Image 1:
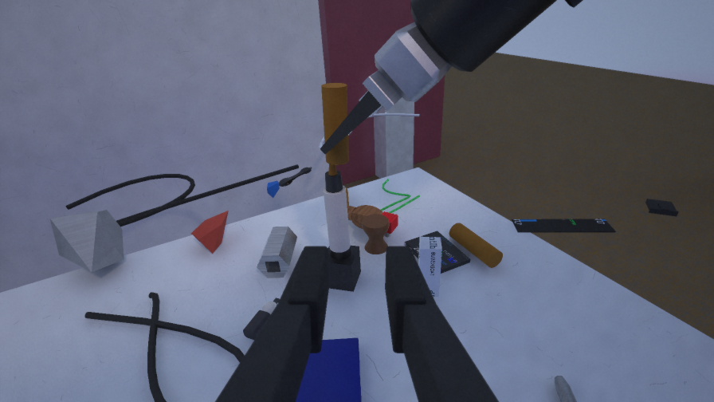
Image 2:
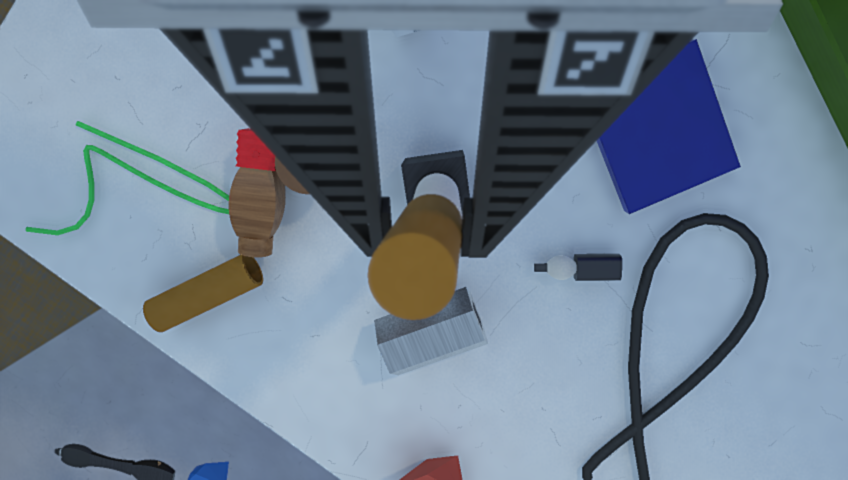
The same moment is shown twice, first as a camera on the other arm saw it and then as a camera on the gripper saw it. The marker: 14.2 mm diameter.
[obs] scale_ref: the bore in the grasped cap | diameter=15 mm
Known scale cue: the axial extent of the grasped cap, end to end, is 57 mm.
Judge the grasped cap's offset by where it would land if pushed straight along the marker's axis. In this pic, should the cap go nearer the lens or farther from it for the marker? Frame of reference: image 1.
Farther
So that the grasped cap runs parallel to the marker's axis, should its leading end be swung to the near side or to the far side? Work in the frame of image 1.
far side
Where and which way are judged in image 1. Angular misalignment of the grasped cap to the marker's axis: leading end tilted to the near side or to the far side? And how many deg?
2° to the near side
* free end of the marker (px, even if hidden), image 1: (331, 162)
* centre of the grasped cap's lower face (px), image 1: (337, 160)
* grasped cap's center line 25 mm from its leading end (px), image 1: (336, 129)
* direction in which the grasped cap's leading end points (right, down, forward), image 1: [0.02, 0.88, 0.47]
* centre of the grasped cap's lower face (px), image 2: (431, 224)
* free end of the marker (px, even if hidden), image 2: (433, 238)
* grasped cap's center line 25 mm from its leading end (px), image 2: (424, 242)
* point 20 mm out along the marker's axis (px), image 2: (432, 255)
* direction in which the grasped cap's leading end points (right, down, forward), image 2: [0.08, -0.21, 0.97]
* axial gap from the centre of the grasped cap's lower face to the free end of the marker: 2.3 mm
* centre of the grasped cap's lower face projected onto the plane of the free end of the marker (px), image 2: (431, 222)
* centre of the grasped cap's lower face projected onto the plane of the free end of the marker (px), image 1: (337, 163)
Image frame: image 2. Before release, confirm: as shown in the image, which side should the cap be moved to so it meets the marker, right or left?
Right
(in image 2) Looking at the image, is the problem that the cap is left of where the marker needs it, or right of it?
It's left of it.
